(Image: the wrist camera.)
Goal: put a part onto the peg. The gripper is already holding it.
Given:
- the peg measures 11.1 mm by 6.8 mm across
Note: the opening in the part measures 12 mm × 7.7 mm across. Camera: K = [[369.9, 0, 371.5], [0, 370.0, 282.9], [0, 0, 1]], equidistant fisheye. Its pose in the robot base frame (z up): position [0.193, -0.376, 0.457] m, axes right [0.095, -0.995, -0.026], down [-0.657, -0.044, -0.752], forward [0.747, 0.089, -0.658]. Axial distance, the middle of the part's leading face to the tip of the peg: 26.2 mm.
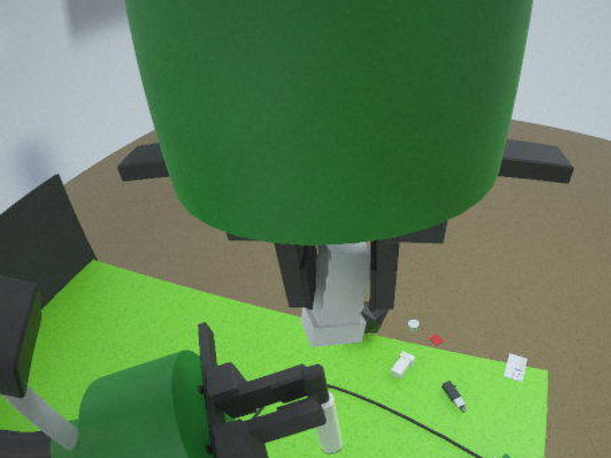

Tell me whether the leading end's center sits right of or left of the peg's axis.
Right
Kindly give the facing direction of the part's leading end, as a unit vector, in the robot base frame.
[-0.22, 0.21, -0.95]
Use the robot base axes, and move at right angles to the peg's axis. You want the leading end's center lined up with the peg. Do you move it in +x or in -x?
-x
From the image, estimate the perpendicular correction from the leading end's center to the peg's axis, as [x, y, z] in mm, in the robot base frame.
[-4.3, 10.1, 0.0]
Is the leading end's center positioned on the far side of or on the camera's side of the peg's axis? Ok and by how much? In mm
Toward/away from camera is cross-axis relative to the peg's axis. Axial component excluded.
0.8 mm to the far side
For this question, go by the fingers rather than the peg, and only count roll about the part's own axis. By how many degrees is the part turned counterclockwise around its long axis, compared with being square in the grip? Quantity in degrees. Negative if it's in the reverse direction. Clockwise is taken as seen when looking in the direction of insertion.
+25
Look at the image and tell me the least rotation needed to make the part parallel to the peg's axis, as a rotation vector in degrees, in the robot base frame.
[-9, -19, -2]
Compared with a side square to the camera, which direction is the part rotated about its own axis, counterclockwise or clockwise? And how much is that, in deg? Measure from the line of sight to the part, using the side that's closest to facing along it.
25° counterclockwise
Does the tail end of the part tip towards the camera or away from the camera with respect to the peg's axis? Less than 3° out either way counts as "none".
Away
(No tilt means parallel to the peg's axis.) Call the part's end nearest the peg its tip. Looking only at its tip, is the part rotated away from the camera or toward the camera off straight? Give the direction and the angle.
Toward the camera, 15°
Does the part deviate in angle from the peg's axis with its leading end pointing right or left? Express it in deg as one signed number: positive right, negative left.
-15
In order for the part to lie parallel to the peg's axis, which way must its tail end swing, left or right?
Left
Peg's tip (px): [311, 369]
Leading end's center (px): [330, 331]
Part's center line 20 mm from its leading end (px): [338, 289]
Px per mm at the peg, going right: 2.2
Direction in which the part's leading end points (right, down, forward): [-0.21, 0.85, 0.48]
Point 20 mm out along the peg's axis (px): [306, 346]
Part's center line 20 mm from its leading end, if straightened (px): [326, 299]
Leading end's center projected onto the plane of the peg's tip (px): [335, 364]
